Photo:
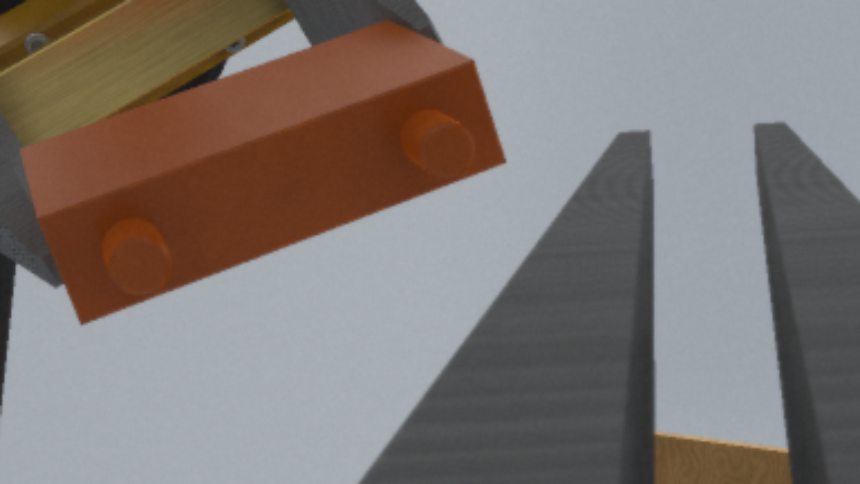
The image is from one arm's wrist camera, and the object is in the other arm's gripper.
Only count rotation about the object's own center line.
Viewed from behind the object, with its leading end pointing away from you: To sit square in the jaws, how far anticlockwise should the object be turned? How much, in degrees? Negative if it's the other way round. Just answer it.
-11
